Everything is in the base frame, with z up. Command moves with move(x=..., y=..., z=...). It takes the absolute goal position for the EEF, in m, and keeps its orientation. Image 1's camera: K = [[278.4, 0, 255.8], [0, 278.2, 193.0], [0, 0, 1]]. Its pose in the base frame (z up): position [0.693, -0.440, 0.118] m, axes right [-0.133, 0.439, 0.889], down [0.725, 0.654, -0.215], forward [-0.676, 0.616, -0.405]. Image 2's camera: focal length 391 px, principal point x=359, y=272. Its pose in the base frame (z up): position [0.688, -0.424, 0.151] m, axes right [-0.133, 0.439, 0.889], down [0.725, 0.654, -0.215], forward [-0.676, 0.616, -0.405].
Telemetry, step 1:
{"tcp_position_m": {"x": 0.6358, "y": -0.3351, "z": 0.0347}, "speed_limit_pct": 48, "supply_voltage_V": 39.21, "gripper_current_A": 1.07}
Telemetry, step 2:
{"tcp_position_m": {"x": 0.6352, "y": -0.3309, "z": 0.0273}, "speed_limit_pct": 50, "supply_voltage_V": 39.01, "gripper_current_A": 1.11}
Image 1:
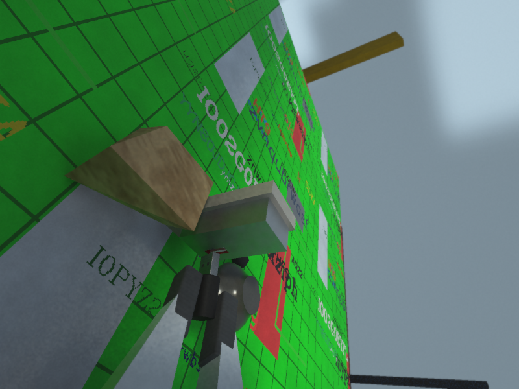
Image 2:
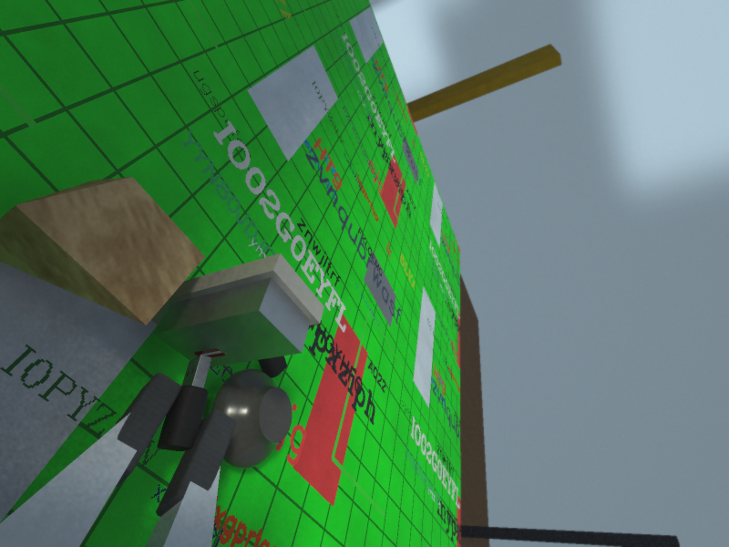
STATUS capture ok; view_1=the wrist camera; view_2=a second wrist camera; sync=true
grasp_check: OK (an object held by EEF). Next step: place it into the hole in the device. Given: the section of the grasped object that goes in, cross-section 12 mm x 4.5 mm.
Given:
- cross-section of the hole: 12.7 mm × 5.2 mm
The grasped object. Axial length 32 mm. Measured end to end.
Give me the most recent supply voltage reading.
39.01 V
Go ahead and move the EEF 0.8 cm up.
move(x=0.6352, y=-0.3309, z=0.0353)
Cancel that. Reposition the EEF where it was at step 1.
move(x=0.6358, y=-0.3351, z=0.0347)
